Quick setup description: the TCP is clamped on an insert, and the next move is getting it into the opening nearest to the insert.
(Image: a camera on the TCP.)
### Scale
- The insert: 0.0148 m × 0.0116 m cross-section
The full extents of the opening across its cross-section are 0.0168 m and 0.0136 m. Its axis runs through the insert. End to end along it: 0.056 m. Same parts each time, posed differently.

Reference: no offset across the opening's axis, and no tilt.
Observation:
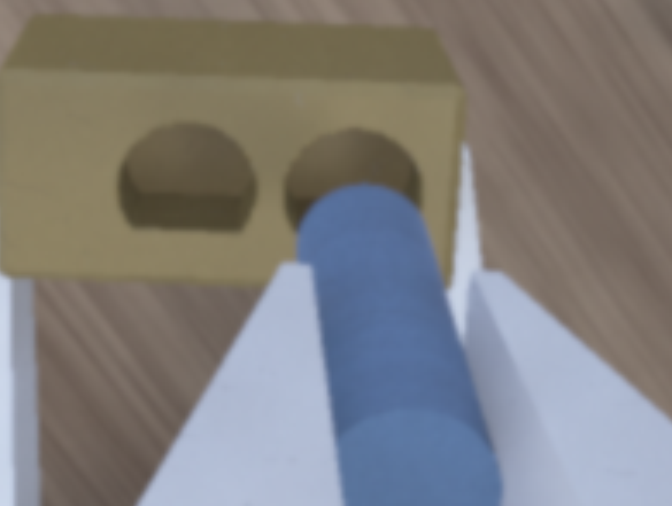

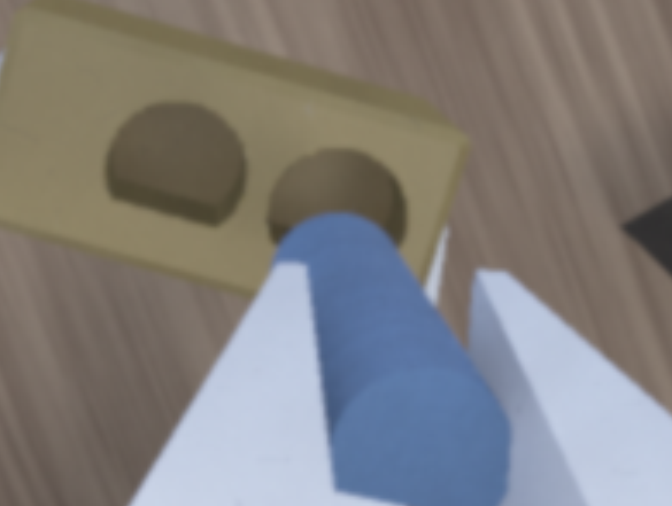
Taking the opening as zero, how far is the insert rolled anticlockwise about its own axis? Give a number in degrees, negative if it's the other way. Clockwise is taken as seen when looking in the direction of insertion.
2.3
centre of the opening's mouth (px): [337, 218]
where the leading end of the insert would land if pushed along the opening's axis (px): [324, 247]
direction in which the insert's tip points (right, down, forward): [-0.05, -0.18, 0.98]

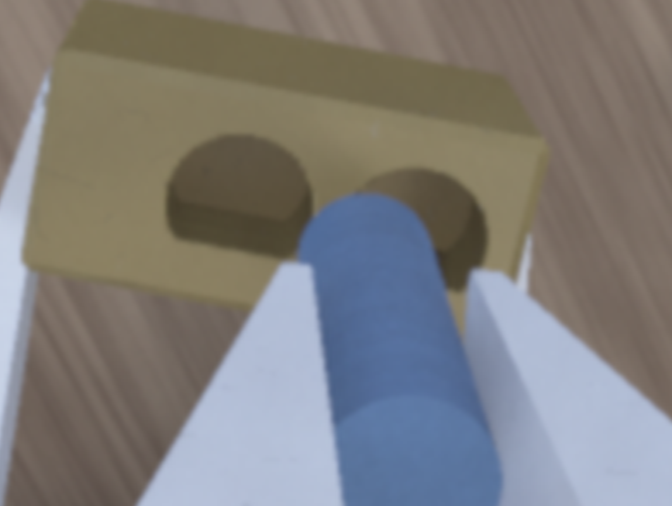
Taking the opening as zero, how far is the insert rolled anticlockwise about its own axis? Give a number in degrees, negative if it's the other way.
24.5
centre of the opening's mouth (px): [413, 240]
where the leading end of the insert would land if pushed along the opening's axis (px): [362, 242]
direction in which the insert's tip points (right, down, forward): [0.03, -0.25, 0.97]

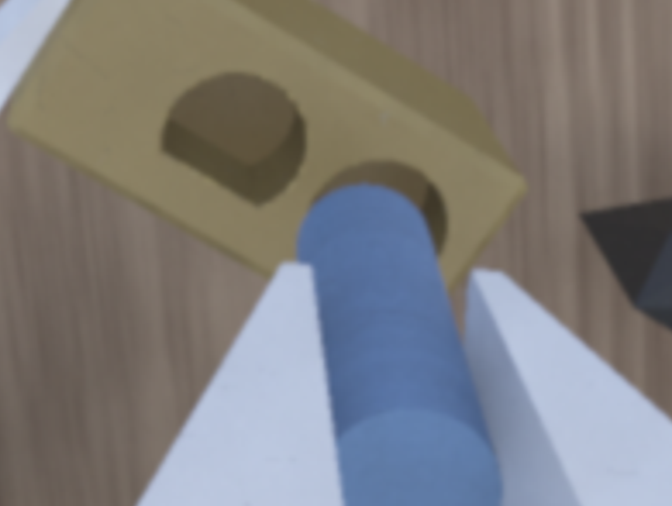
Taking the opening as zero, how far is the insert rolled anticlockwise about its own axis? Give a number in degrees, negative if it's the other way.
30.8
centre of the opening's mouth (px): [377, 228]
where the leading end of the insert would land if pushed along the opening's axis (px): [349, 207]
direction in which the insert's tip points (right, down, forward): [0.02, -0.29, 0.96]
